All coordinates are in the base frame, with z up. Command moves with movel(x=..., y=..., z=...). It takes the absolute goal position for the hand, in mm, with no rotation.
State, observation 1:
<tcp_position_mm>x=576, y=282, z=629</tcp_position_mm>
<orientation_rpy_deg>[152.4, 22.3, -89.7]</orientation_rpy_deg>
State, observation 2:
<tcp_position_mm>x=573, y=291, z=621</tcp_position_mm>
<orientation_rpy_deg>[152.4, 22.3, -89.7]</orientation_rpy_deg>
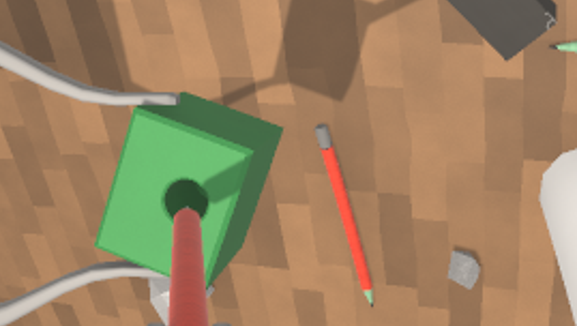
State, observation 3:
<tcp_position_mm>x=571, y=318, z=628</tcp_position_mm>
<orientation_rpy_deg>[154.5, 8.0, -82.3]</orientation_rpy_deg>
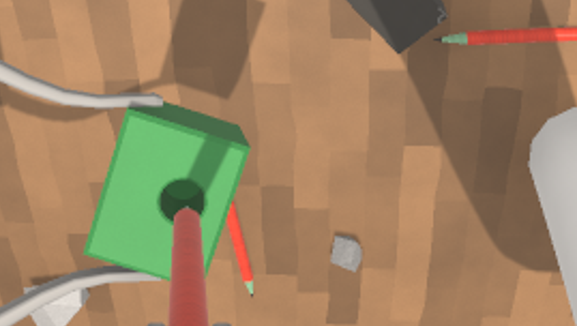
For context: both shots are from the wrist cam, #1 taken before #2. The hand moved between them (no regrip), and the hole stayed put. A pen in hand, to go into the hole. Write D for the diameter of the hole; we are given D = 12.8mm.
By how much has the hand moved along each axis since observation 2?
x=-2, y=27, z=7
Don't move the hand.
movel(x=571, y=318, z=628)
